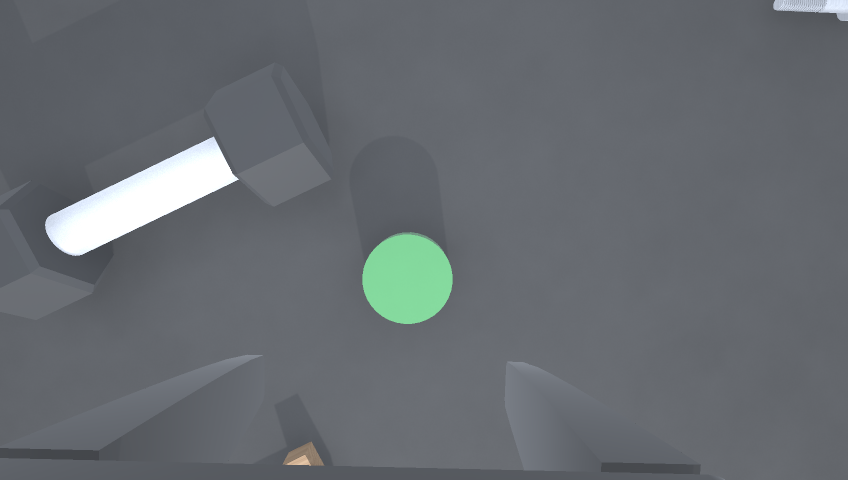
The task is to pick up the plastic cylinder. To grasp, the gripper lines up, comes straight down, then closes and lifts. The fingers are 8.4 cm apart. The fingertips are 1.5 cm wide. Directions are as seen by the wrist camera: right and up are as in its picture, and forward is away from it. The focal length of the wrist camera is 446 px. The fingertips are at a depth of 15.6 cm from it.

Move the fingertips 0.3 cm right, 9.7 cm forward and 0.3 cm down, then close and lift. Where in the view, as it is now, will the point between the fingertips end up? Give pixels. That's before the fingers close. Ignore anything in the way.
(405, 332)

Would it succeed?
No.

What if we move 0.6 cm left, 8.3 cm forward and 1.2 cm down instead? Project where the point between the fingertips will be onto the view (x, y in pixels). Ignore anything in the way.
(388, 353)

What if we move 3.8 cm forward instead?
(393, 352)

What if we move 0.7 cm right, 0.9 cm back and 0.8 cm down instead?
(404, 413)
